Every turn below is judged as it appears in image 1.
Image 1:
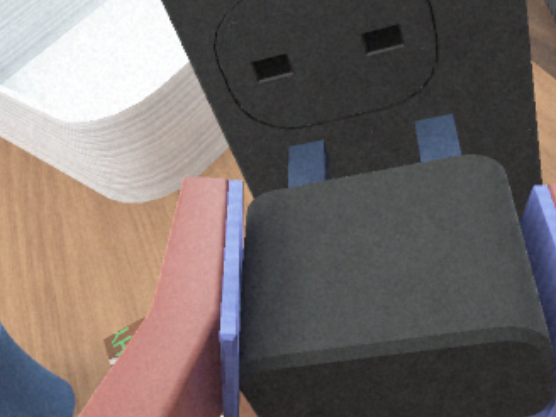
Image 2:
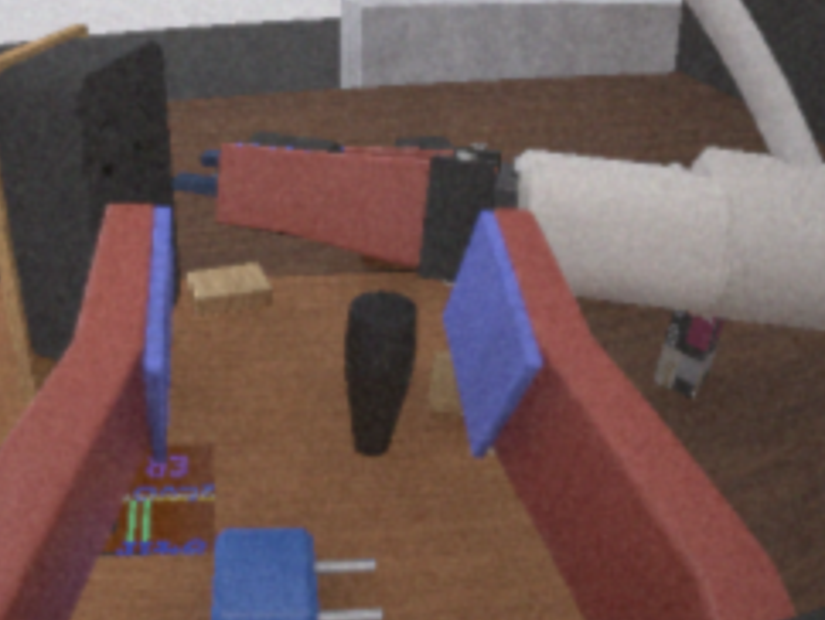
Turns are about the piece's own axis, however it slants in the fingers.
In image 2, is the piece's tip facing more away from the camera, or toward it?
away
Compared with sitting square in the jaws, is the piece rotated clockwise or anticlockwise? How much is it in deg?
18 deg anticlockwise
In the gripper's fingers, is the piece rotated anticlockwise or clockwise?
anticlockwise
